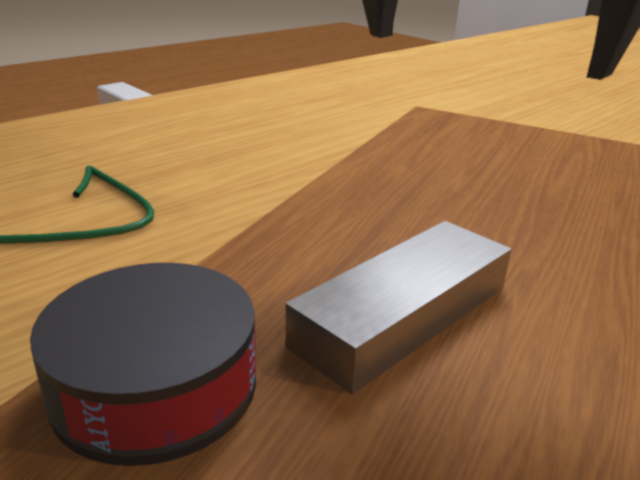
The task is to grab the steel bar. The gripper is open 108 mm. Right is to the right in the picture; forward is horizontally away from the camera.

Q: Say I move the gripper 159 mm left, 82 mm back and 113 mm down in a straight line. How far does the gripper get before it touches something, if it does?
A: About 182 mm
